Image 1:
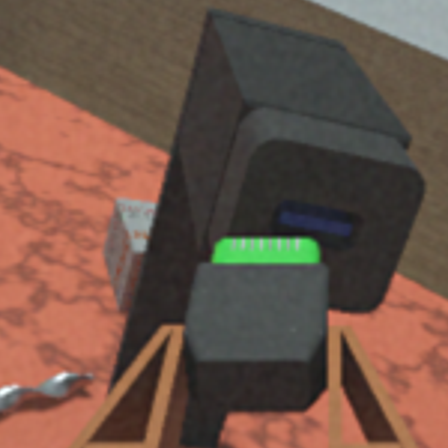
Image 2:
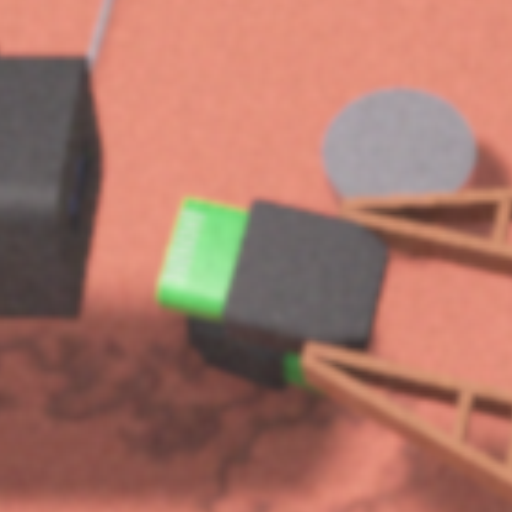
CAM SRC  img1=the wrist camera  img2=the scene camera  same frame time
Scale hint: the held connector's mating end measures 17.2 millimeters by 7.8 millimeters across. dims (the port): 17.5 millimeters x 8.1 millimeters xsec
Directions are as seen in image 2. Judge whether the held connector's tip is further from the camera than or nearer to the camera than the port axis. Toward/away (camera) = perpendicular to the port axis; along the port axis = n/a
Nearer

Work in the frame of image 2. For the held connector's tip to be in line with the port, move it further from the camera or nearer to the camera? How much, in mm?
Further, 7.5 mm

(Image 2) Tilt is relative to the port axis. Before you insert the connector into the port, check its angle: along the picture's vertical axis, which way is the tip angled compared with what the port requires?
Up

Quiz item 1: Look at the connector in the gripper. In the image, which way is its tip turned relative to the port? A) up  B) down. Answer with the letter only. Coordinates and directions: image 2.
A

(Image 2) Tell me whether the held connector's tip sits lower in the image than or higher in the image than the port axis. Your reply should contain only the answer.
Lower

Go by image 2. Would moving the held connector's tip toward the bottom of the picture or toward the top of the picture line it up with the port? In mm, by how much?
Up, 9.8 mm

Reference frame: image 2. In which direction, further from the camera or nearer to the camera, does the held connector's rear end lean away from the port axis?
Nearer

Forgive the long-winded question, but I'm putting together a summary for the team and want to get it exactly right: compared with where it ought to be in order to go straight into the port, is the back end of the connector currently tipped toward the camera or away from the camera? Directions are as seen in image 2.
Toward

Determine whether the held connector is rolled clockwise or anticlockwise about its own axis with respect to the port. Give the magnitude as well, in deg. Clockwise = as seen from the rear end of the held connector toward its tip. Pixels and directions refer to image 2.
Anticlockwise, 18 degrees

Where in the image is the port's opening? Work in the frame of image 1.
x=316, y=225

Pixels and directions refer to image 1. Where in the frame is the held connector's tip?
x=267, y=258

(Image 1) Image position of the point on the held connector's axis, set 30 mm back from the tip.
x=255, y=367

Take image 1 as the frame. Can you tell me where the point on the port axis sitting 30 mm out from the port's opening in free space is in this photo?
x=353, y=310

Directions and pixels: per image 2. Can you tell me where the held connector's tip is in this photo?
x=173, y=251

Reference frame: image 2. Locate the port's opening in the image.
x=80, y=187

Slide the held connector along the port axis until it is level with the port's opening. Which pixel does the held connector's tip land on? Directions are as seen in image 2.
x=69, y=249

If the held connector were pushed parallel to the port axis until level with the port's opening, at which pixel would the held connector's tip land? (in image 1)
x=253, y=213
